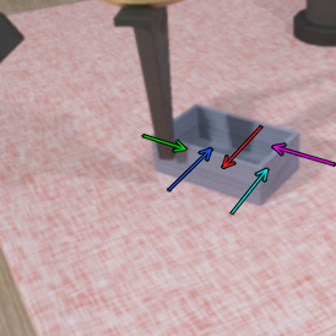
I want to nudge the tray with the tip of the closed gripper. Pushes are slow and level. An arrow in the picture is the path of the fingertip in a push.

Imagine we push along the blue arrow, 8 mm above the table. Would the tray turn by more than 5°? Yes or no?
Yes
